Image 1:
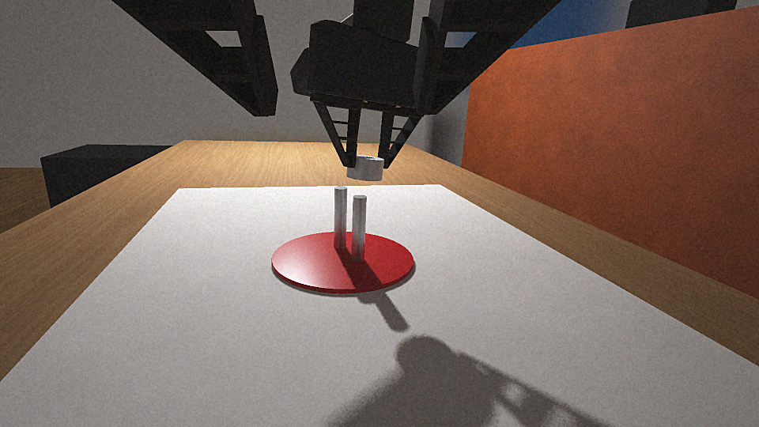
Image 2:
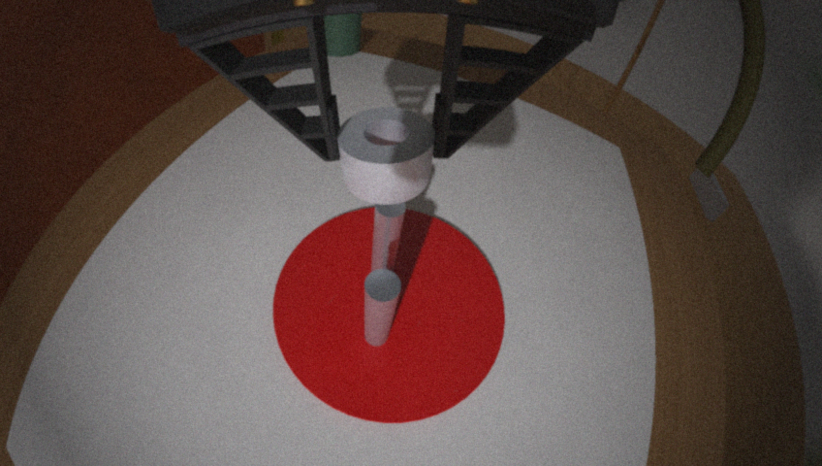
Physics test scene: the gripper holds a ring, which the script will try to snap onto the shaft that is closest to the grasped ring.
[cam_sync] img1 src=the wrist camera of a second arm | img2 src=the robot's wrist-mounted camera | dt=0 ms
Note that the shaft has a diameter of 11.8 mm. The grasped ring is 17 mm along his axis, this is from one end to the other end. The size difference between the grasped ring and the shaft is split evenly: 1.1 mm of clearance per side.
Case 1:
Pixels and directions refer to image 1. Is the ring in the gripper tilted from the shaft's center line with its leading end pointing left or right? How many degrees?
Left, 4.1 degrees
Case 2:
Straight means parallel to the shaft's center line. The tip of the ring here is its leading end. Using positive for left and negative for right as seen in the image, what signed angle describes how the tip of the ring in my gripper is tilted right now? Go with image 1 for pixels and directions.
4.1°
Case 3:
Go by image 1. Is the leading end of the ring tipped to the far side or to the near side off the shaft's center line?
Near side
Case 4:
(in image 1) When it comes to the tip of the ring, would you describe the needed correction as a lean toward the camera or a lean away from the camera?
Away
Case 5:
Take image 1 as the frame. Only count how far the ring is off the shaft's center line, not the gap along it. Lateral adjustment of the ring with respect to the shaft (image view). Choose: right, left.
Left
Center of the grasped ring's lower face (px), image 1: [364, 178]
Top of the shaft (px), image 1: [359, 196]
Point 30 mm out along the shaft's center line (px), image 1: [361, 161]
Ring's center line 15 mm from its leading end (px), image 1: [366, 160]
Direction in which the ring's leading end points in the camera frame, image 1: [-0.12, 0.97, 0.23]
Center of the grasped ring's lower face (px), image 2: [386, 172]
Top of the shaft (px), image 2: [390, 205]
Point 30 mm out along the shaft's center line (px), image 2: [399, 143]
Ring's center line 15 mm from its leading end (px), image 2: [386, 137]
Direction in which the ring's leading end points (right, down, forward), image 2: [-0.04, 0.57, 0.82]
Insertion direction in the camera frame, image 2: [-0.14, 0.58, 0.80]
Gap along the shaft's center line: 16.0 mm
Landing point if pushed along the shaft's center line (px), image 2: [383, 202]
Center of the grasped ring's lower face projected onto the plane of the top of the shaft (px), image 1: [363, 196]
